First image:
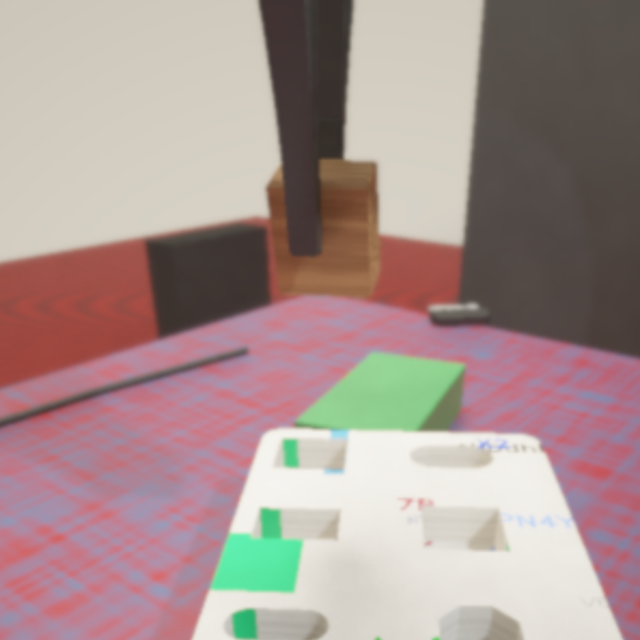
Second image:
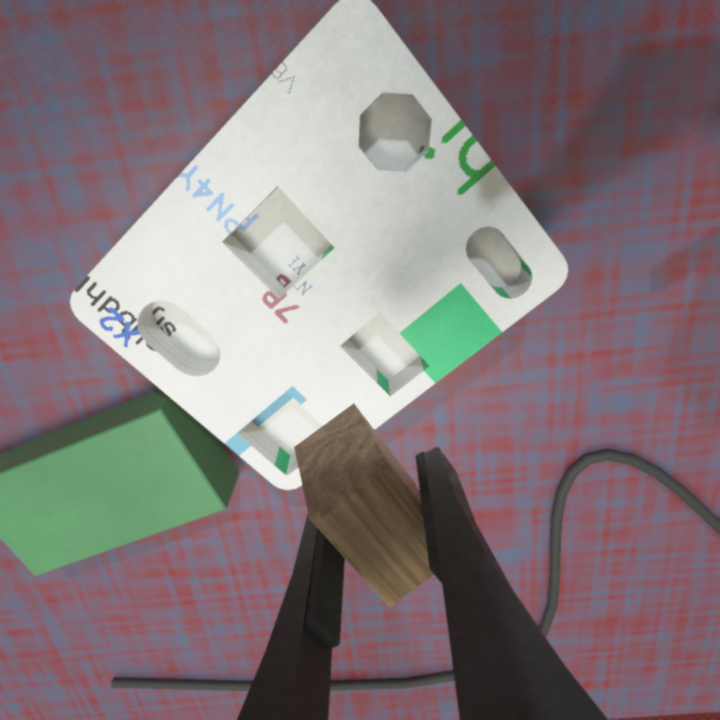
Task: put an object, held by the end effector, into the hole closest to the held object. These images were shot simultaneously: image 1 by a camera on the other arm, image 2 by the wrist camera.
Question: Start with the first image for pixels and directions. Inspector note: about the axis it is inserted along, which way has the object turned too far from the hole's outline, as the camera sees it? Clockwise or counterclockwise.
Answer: clockwise
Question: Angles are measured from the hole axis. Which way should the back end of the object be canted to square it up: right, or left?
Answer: It should be canted right.
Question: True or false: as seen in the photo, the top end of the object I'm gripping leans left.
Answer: True
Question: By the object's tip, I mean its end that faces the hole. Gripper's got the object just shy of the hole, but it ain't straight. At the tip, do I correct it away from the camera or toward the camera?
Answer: Toward
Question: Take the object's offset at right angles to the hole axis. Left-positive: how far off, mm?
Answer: -10 mm
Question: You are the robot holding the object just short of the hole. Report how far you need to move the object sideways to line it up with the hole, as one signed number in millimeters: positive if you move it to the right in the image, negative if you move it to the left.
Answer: -10 mm
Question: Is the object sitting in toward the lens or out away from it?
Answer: out
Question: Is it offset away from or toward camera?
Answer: Away
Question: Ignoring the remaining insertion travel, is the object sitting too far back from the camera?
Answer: Yes.
